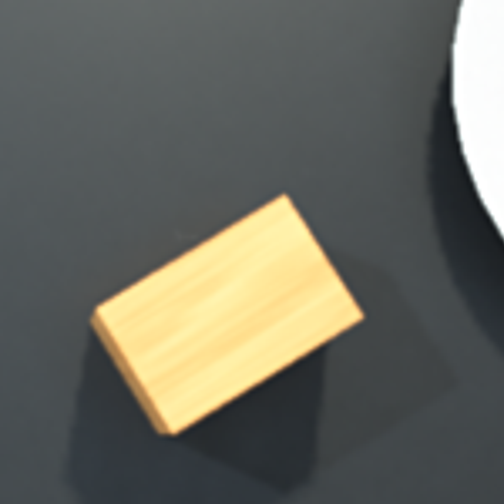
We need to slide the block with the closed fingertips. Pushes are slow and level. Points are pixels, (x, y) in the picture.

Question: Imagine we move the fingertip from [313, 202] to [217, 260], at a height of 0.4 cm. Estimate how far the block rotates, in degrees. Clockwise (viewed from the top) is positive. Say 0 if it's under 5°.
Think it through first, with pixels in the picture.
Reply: In the picture, it goes mostly left.
The center of mass is at [219, 319]. Projected to the push's height, it's at [212, 323].
The push's line passes above the center of mass.
Pushing left, above the center of mass, turns it counterclockwise.
Answer: -19
